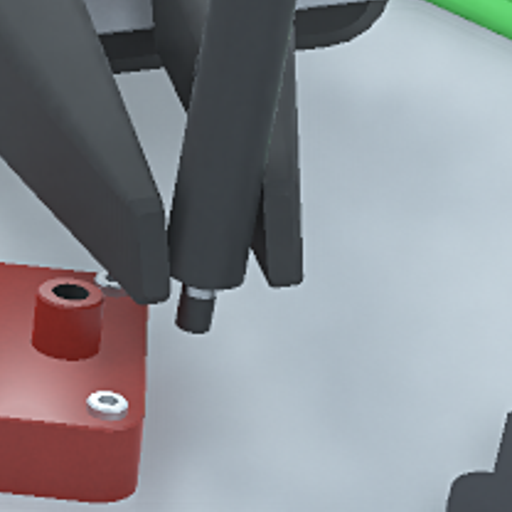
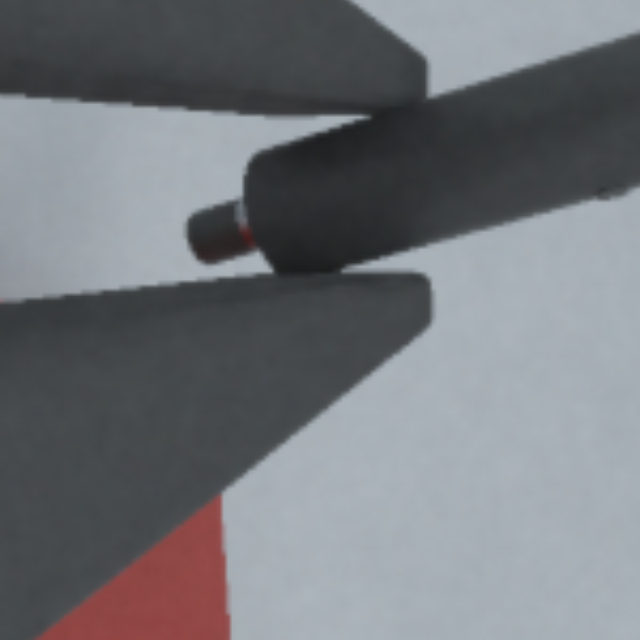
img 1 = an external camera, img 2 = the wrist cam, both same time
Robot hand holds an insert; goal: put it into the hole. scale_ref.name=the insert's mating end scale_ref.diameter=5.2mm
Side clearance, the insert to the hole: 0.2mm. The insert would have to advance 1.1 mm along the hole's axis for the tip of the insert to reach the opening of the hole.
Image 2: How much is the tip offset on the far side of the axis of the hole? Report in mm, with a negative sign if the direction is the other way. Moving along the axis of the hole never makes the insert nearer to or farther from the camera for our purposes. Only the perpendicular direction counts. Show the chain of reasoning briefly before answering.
Image 2: tip at [202, 238], hole at [143, 433]
Image 1: tip at [192, 326], hole at [71, 292]
Let g be the gap along the axis, d the offset away from image 2's camera, and s the offset downward in image 2
s ≈ -15.7 mm
In image 2 it looks 7.2 mm out along the axis: 0.83 g + 0.56 d + 0.04 s = 7.2
In image 1 it looks -2.9 mm out along the axis: 0.9 g - 0.42 d - 0.08 s = -2.9
Solving: g = 1.1 mm, d = 12.3 mm
Answer: 12.3
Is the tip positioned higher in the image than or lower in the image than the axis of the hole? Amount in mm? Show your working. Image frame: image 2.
Tip at [202, 238], hole at [143, 433]
Gap along the axis ≈ 1.1 mm
Pushed straight in, it lands at [191, 240]
Its miss has a component of 180.6 px up in the image
Scale that way ≈ 11.5 px/mm
Offset = 180.6 / 11.5 = 15.7 mm
Answer: 15.7 mm higher
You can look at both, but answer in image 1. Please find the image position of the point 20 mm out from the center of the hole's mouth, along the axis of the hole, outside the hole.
[83, 166]
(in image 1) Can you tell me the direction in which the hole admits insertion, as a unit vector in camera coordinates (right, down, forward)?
[-0.07, 0.94, 0.32]
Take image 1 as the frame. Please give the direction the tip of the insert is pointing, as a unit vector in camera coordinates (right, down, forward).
[-0.14, 0.95, 0.29]
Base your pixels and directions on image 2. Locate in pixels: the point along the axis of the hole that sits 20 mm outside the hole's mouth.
[359, 399]
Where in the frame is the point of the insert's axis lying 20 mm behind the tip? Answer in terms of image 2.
[394, 182]
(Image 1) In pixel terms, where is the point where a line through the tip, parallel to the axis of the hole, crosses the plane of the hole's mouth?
[191, 333]
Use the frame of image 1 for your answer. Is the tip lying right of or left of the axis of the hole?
right
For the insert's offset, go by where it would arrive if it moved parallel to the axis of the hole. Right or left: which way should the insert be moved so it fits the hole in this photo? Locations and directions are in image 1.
left
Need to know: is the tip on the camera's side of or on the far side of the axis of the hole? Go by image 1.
camera's side
